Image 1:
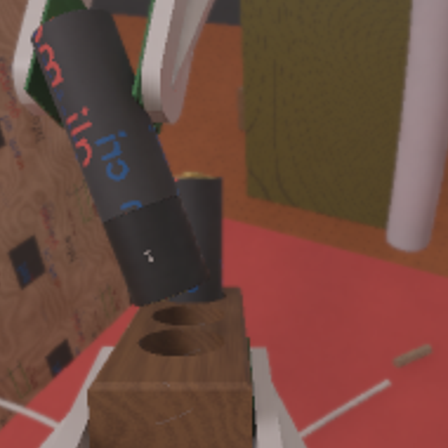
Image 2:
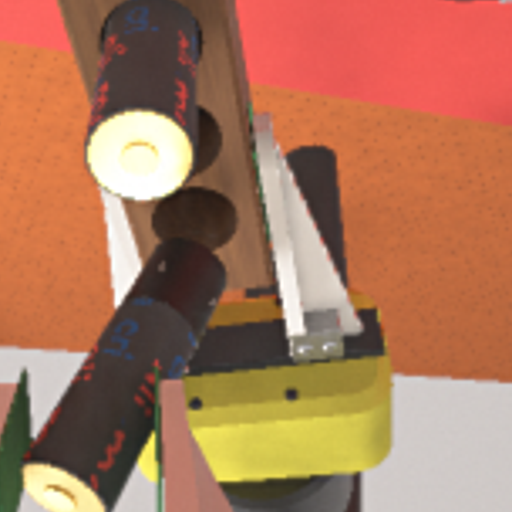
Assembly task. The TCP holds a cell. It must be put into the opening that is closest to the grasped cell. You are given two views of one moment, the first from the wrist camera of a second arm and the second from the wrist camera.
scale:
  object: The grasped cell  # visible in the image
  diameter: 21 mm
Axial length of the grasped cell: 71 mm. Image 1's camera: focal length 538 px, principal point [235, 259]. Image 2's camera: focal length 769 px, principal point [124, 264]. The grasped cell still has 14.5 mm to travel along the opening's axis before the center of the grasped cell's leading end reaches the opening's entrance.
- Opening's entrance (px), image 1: [182, 341]
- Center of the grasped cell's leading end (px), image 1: [173, 292]
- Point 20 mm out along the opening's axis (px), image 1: [181, 268]
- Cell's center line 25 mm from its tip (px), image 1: [138, 201]
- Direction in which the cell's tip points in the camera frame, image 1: [0.34, 0.93, 0.10]
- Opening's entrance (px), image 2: [194, 221]
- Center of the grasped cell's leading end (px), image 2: [189, 268]
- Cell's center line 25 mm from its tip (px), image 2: [151, 336]
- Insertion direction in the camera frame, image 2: [0.07, -0.68, 0.73]
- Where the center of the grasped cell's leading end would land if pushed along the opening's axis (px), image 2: [190, 232]
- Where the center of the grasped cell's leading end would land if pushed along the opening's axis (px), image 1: [173, 345]

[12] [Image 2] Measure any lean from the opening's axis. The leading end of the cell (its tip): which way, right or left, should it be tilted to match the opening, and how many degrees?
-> Left, 20.9°

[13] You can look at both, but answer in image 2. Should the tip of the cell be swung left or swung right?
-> It should be swung left.

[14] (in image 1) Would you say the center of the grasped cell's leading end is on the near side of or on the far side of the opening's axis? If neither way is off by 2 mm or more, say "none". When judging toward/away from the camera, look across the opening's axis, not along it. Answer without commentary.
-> Near side

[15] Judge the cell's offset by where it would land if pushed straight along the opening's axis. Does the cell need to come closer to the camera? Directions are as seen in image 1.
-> No.
